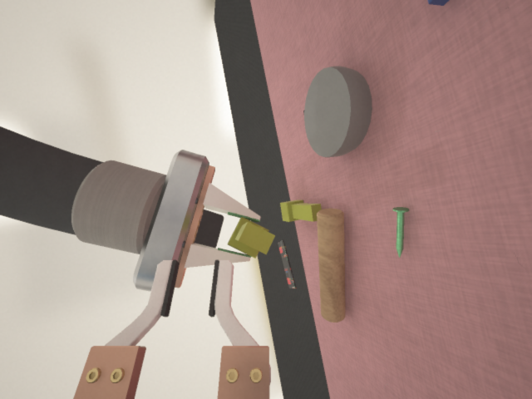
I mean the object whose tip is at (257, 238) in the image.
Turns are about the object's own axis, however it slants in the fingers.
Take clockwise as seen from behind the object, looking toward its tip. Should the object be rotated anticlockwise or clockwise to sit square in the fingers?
clockwise

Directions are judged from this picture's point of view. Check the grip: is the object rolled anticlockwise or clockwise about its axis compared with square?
clockwise
